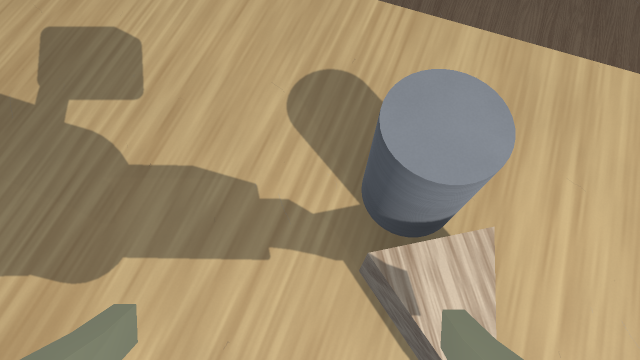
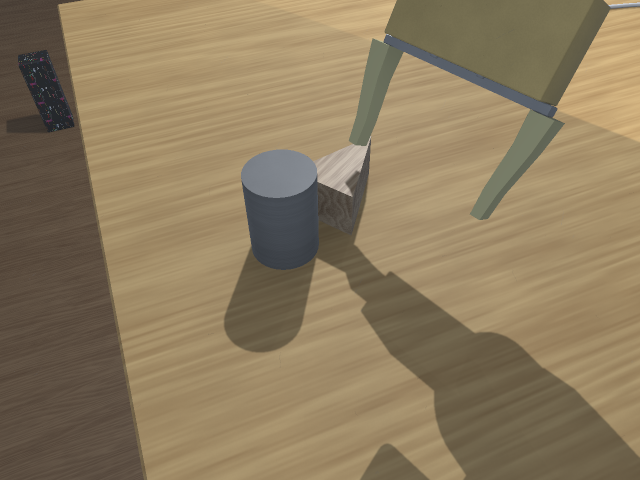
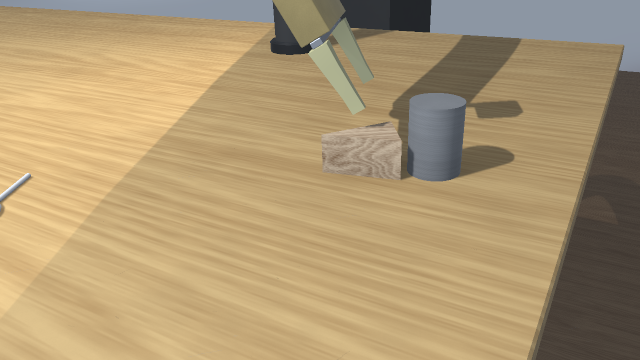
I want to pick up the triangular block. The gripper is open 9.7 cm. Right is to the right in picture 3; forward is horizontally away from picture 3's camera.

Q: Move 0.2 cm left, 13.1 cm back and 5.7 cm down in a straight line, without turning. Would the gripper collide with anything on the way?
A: Yes
